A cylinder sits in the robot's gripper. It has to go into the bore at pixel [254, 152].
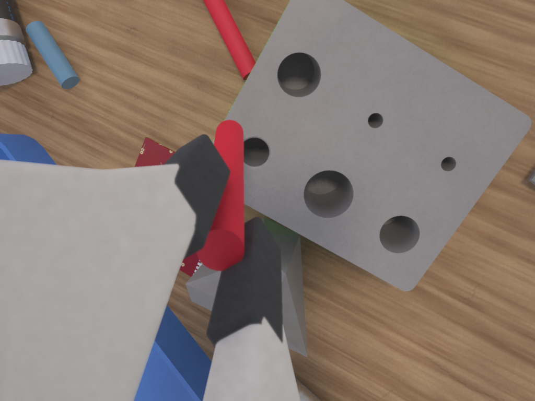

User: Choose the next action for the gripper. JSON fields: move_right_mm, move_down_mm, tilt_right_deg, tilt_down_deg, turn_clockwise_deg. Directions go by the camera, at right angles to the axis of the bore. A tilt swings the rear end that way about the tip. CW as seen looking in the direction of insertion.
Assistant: {"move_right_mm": 6.6, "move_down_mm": 8.8, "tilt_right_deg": -3, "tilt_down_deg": -7, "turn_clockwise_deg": 0}
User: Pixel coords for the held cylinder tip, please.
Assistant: (229, 133)
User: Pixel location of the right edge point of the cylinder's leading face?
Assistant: (243, 133)
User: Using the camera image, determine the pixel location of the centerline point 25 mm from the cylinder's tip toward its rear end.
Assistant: (227, 161)
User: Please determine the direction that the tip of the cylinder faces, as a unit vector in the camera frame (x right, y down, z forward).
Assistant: [-0.04, -0.40, 0.91]
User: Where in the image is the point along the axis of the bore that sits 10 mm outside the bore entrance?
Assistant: (253, 158)
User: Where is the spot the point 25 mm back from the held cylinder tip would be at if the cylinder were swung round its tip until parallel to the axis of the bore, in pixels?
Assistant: (221, 149)
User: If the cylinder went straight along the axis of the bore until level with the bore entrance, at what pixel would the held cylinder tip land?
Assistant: (233, 125)
